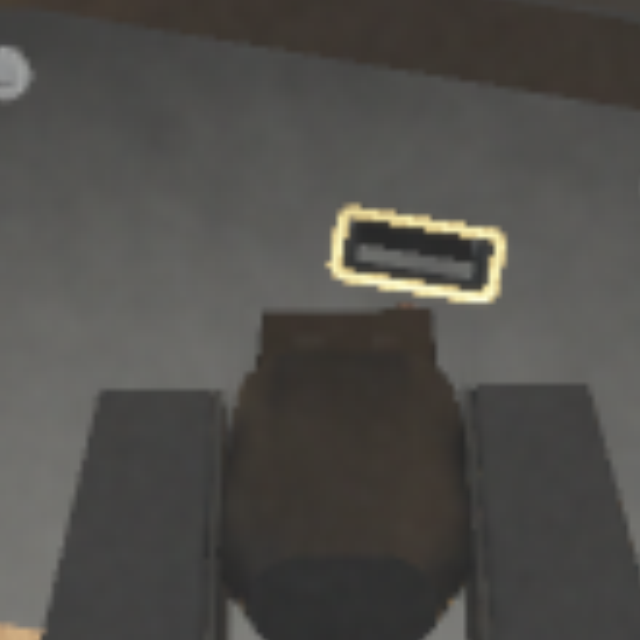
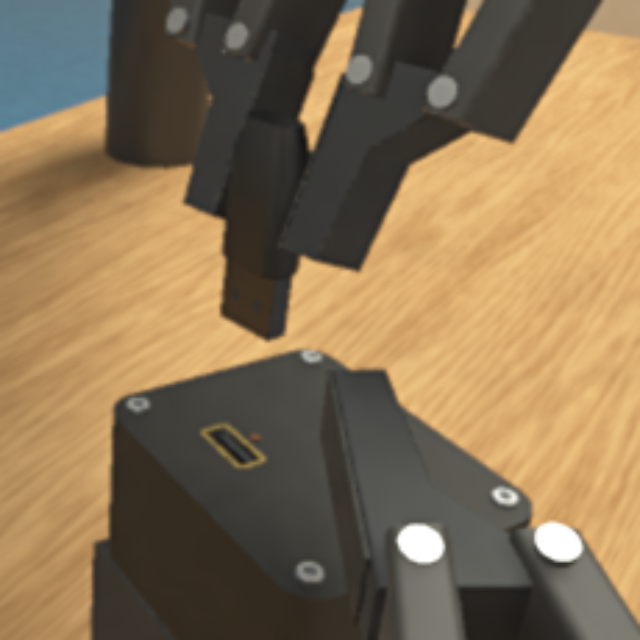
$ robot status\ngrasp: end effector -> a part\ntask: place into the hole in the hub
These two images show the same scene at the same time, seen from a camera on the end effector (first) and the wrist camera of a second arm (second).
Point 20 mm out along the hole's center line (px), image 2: [240, 353]
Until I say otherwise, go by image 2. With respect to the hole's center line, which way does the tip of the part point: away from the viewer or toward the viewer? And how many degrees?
Toward, 1°
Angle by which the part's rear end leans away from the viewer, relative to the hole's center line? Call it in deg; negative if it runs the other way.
1
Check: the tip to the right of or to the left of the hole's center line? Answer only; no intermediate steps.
Right
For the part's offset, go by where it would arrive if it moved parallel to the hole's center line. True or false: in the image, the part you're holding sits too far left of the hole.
False
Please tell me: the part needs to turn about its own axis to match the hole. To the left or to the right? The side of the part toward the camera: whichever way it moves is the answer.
Left
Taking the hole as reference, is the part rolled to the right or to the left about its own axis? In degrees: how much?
Right, 11°
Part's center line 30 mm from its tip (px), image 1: [344, 541]
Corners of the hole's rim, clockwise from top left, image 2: [204, 432], [224, 426], [262, 459], [240, 466]
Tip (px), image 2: [251, 326]
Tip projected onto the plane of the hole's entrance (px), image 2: [239, 467]
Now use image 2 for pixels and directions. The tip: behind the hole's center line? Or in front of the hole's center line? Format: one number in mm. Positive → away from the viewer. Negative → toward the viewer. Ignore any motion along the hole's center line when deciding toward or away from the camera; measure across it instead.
-7
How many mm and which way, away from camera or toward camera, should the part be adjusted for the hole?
7 mm away from the camera.
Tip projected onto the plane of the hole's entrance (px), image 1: [347, 209]
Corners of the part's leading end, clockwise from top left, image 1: [261, 309], [432, 307], [433, 367], [263, 369]
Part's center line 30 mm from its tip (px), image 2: [271, 163]
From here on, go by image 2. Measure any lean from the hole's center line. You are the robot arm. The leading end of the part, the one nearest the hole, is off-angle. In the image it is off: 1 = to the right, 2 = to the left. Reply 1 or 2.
2
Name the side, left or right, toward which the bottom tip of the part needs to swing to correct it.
right
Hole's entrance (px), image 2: [232, 445]
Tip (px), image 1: [347, 338]
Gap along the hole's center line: 29 mm
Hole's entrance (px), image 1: [417, 254]
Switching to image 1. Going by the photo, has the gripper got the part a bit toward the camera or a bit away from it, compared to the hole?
A bit toward the camera, 4 mm.
